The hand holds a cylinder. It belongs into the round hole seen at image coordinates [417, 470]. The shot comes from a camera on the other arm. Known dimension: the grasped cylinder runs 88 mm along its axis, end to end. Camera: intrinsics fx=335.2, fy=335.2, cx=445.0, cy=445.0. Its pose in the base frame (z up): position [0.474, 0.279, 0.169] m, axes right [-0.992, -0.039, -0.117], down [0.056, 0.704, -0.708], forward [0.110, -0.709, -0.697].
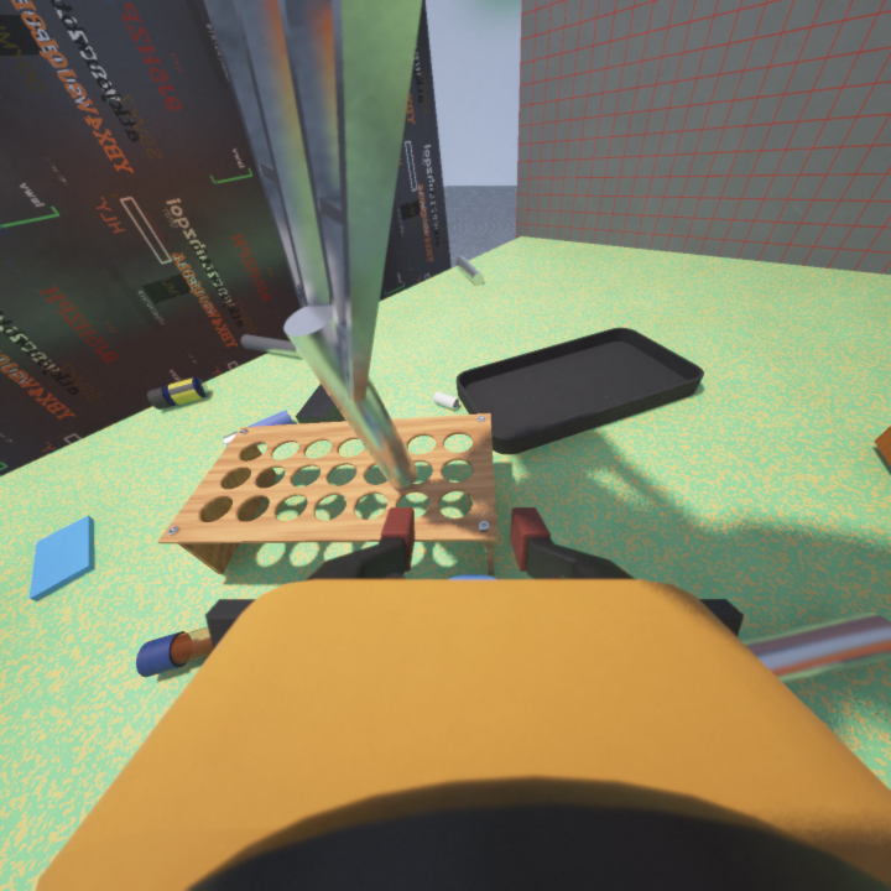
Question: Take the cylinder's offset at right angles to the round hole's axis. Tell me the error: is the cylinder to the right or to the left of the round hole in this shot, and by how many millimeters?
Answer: To the left, 7.4 millimeters
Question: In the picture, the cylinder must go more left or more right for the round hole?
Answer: More right
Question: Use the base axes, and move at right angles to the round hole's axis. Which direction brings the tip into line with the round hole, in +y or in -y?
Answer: -y
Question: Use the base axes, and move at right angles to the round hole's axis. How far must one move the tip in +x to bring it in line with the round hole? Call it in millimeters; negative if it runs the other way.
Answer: -6.2
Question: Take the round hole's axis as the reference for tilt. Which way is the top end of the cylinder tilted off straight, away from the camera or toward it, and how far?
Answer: Toward the camera, 8 degrees
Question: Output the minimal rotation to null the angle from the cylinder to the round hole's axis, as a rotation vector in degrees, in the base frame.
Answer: [10, -5, 0]
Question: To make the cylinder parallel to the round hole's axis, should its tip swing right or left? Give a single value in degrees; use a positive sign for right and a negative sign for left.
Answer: -7
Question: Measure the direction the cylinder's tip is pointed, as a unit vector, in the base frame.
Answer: [-0.08, -0.17, -0.98]
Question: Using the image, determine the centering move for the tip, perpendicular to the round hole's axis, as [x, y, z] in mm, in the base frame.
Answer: [-6.2, -4.9, 0.0]
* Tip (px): [402, 474]
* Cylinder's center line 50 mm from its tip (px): [362, 407]
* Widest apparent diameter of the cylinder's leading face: 31 px
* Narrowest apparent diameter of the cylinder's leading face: 25 px
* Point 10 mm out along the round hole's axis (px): [413, 457]
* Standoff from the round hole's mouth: 3.3 mm
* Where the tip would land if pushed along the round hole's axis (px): [404, 478]
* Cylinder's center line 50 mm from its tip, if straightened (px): [376, 391]
